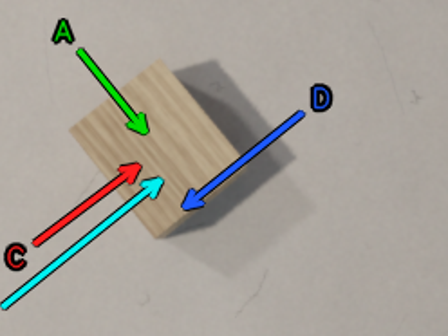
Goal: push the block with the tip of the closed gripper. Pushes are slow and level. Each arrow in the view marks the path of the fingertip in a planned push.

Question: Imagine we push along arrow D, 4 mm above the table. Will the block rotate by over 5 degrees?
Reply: Yes
